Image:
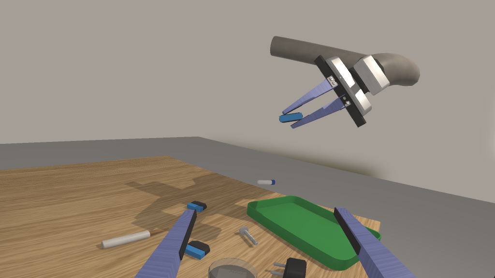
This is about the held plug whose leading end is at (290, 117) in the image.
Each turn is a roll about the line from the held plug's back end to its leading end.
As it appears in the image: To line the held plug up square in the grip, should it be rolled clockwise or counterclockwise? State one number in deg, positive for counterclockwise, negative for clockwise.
+24

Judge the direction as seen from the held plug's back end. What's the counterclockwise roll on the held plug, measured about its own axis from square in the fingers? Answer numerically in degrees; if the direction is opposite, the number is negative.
+24

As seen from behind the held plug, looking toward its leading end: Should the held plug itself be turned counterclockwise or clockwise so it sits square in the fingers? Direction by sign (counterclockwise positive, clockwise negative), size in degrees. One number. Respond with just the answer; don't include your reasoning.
-24
